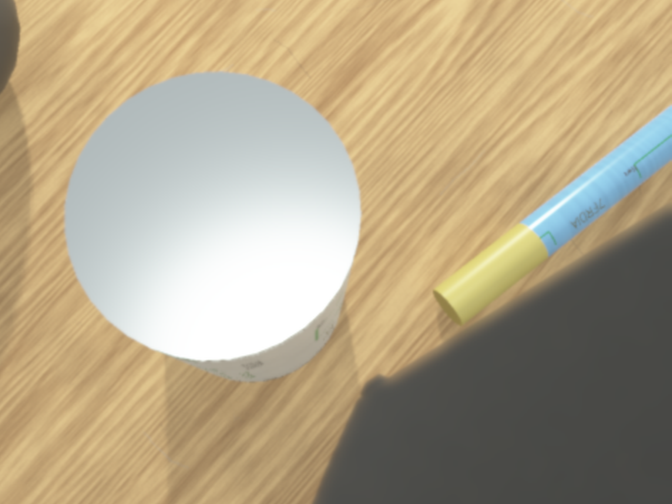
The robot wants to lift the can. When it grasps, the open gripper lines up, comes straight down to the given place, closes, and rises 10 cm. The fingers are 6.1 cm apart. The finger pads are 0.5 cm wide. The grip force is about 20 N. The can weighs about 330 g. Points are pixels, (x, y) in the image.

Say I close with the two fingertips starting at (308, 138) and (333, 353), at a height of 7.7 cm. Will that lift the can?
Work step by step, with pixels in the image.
Way in: clear.
The fingers overlap it by 4.5 cm from their tips.
They meet a corner or a slope.
That's too steep for friction to hold.
Answer: No.
